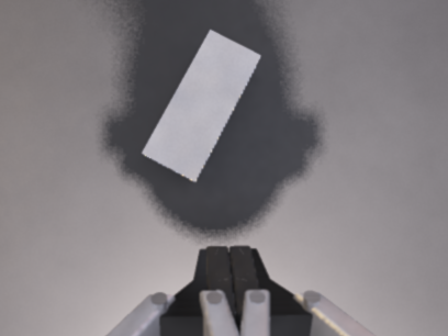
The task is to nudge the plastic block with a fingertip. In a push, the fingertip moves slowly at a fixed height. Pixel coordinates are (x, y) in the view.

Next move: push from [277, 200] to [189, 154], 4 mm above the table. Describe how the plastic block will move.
It slides, and turns clockwise by about 35° (seen from above).
